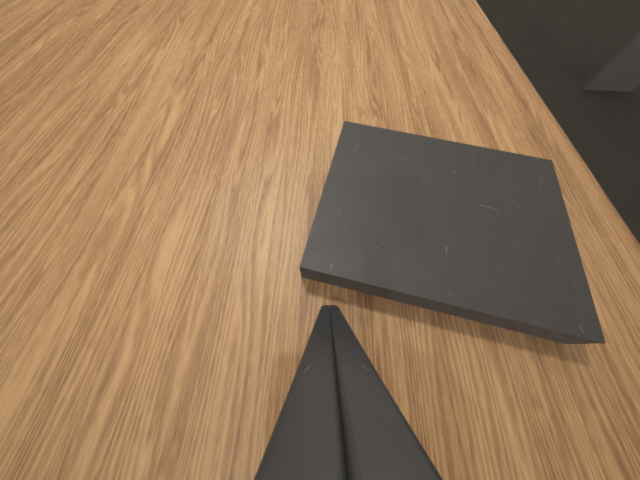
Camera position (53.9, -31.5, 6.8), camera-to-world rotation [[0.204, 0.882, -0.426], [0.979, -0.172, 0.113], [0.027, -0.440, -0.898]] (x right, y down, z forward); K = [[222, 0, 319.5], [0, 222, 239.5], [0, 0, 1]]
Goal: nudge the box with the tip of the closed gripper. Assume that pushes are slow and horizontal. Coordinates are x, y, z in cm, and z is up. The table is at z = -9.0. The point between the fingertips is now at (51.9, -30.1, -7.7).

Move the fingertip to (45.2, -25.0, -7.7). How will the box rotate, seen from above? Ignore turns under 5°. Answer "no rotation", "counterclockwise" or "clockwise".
clockwise

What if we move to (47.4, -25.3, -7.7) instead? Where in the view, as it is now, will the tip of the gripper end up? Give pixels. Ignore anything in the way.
(378, 233)

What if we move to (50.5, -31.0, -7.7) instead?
(312, 289)

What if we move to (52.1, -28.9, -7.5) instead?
(348, 307)
